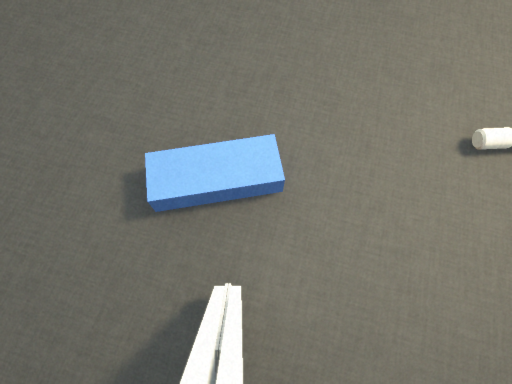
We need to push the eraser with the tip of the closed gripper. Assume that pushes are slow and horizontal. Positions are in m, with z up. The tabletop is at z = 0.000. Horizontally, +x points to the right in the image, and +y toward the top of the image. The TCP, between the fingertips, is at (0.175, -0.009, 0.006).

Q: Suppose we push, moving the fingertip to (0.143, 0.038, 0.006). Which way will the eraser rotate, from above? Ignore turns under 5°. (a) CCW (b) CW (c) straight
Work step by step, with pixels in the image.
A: The push goes from (228, 298) to (155, 182).
In the image, it goes mostly up.
The center of mass is at (215, 172).
The push's line passes left of the center of mass.
Pushing up, left of the center of mass, turns it clockwise.
Answer: b
